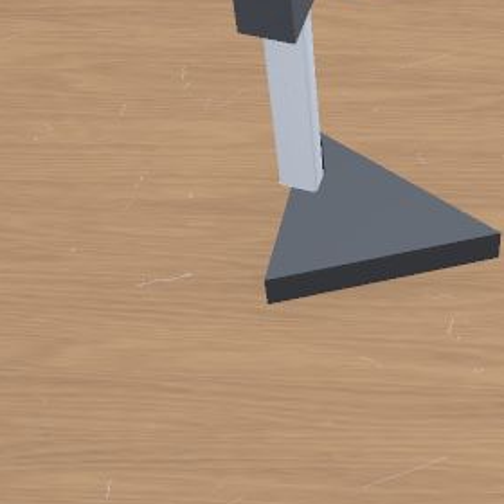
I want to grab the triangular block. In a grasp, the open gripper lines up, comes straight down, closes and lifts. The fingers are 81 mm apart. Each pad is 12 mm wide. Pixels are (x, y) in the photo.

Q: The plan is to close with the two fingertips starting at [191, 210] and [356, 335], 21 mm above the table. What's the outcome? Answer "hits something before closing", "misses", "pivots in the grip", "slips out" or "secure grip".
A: misses
